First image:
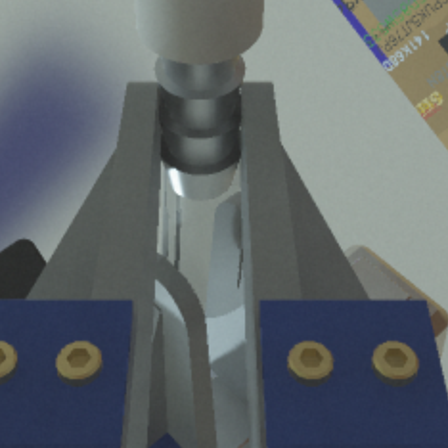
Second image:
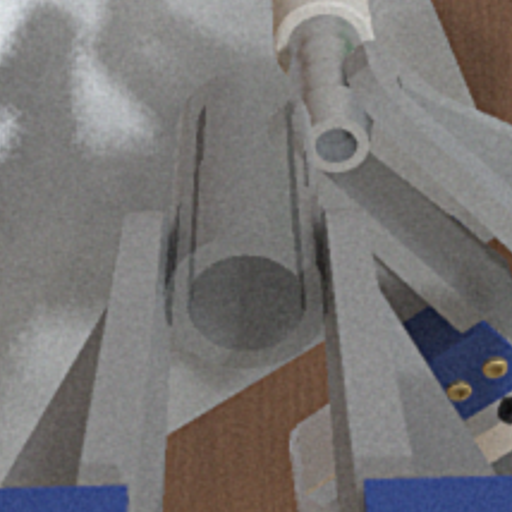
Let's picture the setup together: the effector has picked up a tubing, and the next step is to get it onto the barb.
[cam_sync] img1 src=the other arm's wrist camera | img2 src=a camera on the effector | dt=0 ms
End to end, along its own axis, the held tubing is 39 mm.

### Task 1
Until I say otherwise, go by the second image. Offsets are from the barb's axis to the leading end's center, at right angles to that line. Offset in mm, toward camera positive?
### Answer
12 mm

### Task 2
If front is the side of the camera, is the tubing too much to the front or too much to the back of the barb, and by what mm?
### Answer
Too much to the front, 12 mm.

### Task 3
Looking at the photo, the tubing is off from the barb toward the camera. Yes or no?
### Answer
Yes

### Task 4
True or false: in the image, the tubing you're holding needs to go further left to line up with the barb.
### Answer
False

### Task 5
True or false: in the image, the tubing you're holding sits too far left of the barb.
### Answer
True

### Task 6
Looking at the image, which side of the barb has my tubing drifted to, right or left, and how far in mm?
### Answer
Left, 13 mm

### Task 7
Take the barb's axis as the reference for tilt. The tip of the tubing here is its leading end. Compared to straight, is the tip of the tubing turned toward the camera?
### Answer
No

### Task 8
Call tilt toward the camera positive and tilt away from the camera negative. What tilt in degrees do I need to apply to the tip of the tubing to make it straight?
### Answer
+4°
